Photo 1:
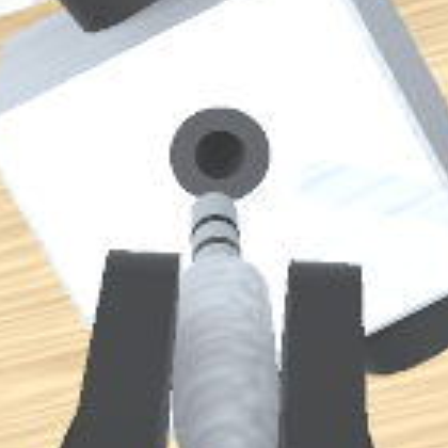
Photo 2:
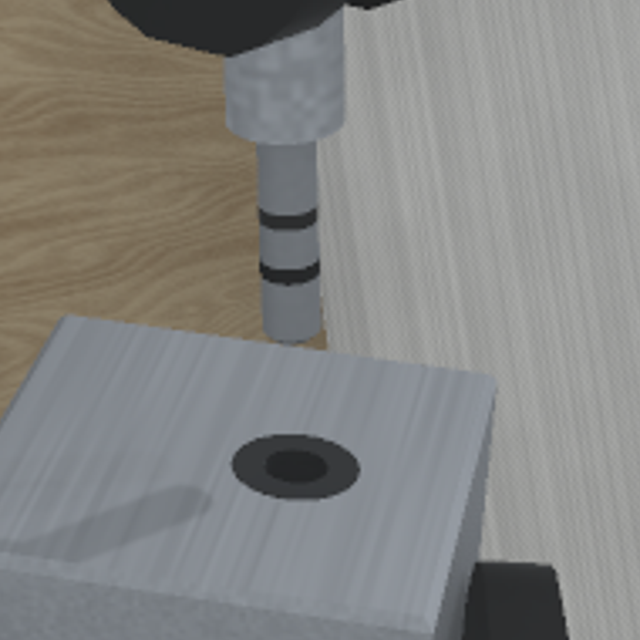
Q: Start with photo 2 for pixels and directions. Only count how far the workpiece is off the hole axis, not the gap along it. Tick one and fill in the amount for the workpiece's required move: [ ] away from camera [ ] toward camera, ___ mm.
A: Toward camera, 0.8 mm

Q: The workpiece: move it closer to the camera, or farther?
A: Closer

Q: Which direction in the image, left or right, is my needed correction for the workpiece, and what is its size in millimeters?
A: Right, 0.8 mm

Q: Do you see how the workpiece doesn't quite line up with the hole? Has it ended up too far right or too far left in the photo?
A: It's ended up too far left.

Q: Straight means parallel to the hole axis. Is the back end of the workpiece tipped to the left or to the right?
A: left

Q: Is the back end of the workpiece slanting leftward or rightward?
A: It slants leftward.
